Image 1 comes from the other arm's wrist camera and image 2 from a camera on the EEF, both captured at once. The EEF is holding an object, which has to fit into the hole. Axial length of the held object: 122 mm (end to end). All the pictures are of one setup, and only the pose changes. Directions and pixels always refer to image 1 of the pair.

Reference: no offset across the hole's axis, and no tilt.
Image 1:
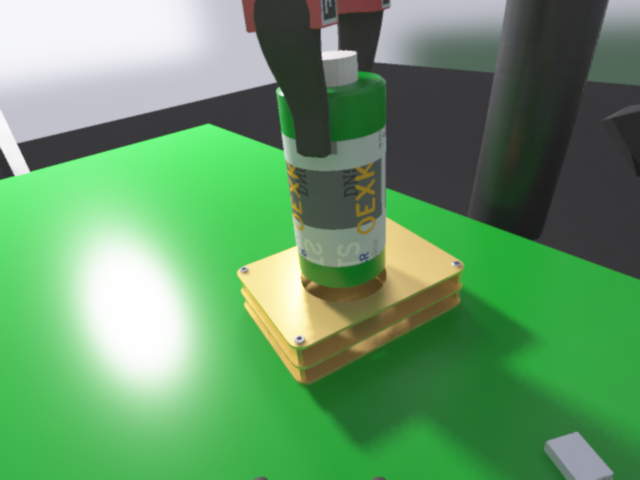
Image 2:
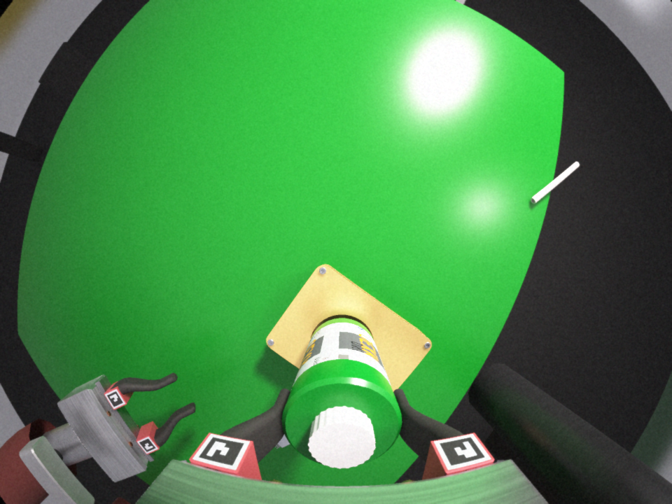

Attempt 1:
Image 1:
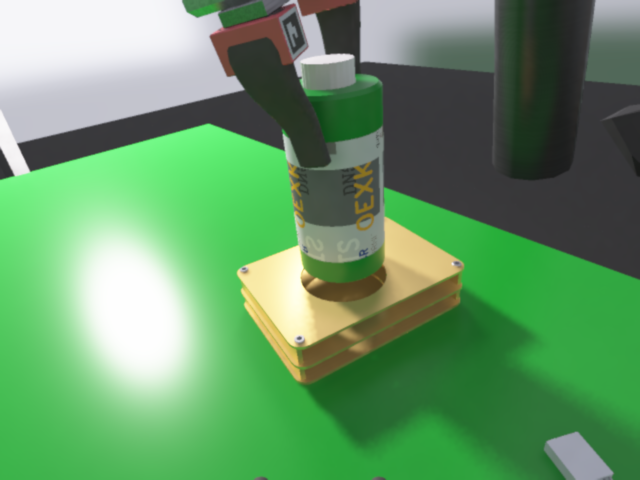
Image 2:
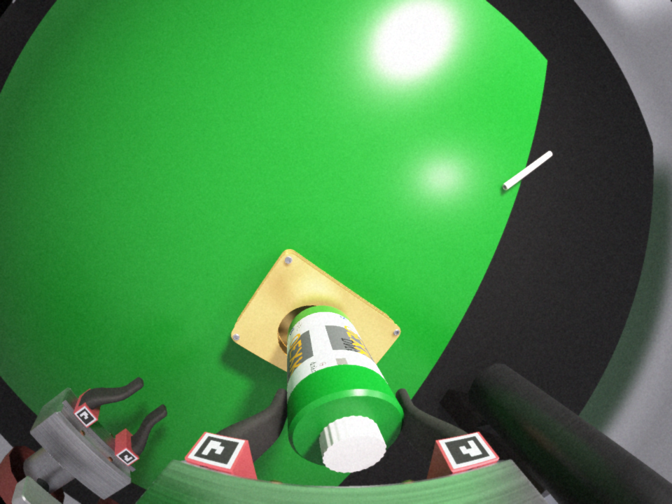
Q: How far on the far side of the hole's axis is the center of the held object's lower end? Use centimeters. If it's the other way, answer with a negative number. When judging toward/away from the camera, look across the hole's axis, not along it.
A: 0.85
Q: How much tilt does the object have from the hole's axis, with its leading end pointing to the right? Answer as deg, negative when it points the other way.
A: 1
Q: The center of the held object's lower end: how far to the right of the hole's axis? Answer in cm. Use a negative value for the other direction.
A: 0.05
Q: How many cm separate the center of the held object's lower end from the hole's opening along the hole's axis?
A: 0.58 cm

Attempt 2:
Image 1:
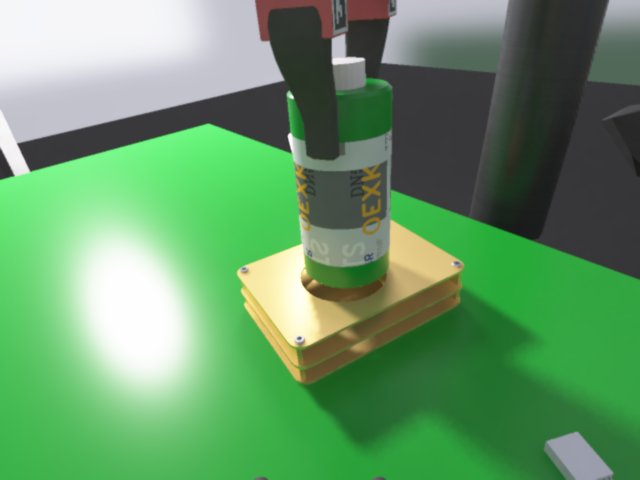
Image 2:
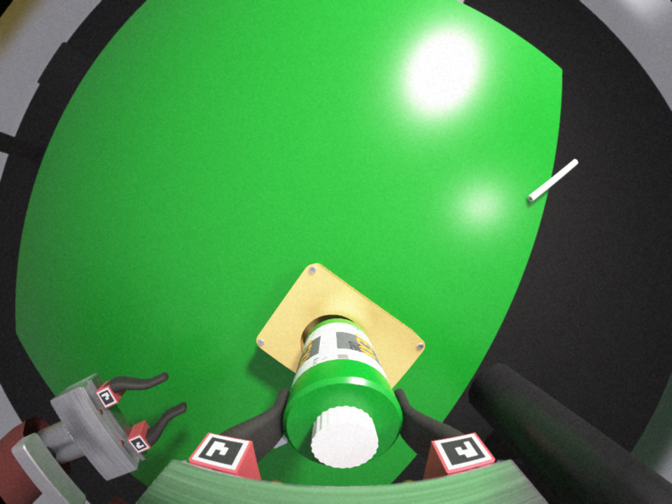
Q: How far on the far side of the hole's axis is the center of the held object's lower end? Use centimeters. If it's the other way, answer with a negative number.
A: 0.32
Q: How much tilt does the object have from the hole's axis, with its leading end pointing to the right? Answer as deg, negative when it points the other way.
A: -1
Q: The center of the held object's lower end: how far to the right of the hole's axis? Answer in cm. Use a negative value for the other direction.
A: 0.27
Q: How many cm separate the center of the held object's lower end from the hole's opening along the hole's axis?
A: 0.45 cm
